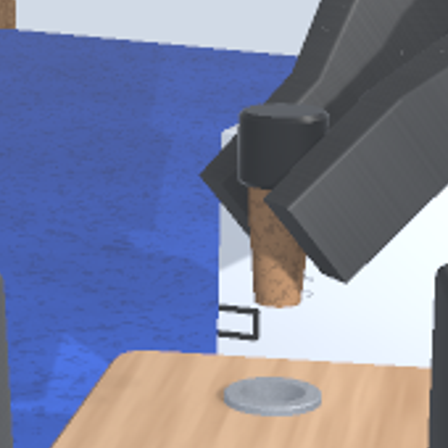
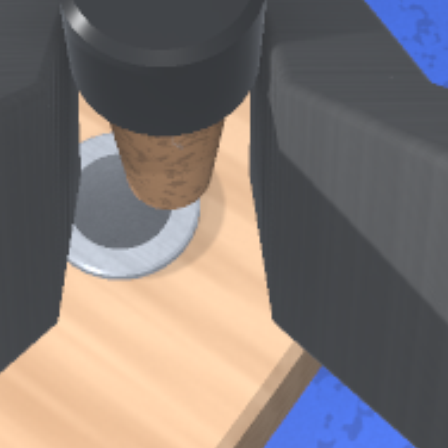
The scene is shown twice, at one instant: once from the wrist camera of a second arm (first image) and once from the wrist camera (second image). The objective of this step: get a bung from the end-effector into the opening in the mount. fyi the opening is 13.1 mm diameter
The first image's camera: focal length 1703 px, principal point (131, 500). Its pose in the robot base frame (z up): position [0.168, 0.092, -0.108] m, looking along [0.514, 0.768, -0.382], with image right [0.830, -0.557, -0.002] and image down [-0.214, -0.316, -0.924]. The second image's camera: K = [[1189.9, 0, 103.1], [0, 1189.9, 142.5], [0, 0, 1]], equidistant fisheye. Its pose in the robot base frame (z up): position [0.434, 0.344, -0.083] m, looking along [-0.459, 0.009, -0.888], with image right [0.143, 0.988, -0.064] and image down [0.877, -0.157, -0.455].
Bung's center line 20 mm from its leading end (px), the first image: (280, 202)
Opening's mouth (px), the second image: (120, 200)
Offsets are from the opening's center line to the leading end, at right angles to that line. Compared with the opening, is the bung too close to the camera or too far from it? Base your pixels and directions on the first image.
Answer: Too far
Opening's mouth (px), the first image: (272, 391)
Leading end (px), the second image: (169, 170)
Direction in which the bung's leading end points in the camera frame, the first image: [0.00, 0.92, 0.38]
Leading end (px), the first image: (277, 301)
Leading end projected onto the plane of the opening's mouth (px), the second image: (171, 229)
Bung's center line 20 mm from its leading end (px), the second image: (165, 79)
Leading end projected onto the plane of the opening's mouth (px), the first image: (275, 380)
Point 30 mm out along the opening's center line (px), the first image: (277, 245)
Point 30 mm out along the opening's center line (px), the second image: (105, 79)
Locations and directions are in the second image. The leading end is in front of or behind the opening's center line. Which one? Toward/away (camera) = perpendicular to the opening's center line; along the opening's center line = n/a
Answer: In front
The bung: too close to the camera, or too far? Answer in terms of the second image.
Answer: Too close
